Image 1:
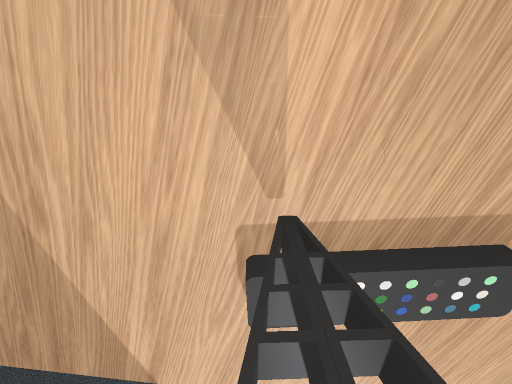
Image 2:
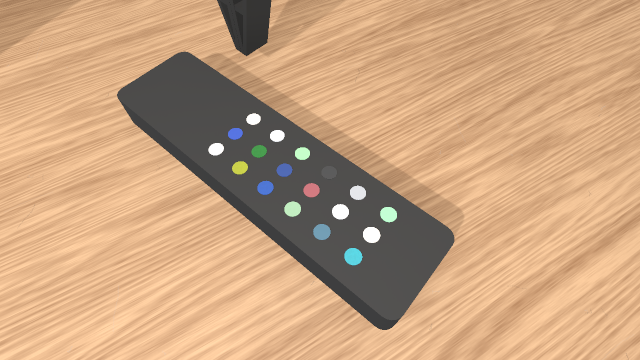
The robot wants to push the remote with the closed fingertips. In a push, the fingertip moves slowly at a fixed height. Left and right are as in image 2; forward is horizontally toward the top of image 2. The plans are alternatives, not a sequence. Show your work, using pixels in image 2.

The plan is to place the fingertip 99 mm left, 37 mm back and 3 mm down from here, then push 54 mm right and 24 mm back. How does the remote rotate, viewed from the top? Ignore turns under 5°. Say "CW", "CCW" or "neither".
Center of mass: (267, 167)
Path: (60, 95) to (150, 130)
Looking along the push, its line passes 6 mm right of the center of mass.
The fingertip meets that side 74° from head-on, so it slides along it, and the force ends up near the center of mass.
Answer: neither

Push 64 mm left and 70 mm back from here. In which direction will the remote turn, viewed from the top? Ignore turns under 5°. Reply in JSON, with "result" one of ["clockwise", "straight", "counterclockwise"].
Center of mass: (267, 167)
Path: (251, 45) to (105, 140)
Looking along the push, its line passes 66 mm right of the center of mass.
Pushing on the right turns it counterclockwise.
Answer: {"result": "counterclockwise"}

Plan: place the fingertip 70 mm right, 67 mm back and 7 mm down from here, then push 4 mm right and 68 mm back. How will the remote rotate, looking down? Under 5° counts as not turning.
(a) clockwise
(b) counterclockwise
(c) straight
Center of mass: (267, 167)
Path: (379, 145) to (404, 278)
Looking along the push, its line passes 56 mm left of the center of mass.
Pushing on the left turns it clockwise.
Answer: a

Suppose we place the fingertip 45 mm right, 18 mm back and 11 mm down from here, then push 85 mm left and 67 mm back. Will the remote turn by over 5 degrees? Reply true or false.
Center of mass: (267, 167)
Path: (329, 81) to (156, 178)
Looking along the push, its line passes 31 mm right of the center of mass.
Pushing on the right turns it counterclockwise.
Answer: true
